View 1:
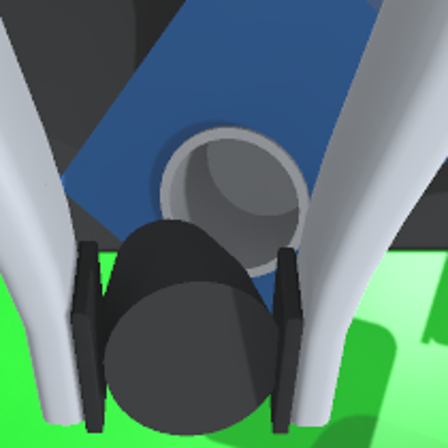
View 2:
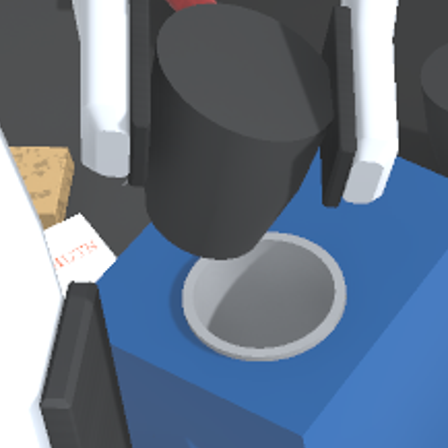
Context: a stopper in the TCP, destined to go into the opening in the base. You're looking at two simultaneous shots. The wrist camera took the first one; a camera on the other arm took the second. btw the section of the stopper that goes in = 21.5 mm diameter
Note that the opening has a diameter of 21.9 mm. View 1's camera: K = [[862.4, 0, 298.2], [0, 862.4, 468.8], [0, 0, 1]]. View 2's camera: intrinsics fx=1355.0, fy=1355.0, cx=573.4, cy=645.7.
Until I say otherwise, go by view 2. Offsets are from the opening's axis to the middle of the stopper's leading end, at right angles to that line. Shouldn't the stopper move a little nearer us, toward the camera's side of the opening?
No

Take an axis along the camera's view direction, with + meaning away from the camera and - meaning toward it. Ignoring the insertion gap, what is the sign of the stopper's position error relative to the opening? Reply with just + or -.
-

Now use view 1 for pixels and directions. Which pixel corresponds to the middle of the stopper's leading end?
(169, 271)

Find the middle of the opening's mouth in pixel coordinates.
(233, 206)

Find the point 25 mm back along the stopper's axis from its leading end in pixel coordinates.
(194, 359)

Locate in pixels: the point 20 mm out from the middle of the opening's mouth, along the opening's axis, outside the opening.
(204, 254)

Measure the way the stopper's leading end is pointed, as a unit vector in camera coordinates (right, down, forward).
[-0.24, -0.62, 0.74]

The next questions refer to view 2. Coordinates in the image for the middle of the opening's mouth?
(264, 292)

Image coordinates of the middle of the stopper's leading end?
(204, 213)

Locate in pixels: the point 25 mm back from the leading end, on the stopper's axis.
(248, 77)

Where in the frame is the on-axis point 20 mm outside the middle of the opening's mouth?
(241, 196)

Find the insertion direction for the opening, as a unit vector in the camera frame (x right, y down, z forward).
[-0.05, 0.45, 0.89]

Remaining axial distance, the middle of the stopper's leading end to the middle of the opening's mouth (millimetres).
20.5 mm

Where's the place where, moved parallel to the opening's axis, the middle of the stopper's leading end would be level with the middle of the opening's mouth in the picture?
(230, 312)

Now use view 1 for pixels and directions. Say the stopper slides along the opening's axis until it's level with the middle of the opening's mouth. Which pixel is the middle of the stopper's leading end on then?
(202, 221)

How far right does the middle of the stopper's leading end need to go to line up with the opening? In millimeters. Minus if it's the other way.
5.5

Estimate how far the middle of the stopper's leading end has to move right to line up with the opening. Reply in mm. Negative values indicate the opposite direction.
5.5
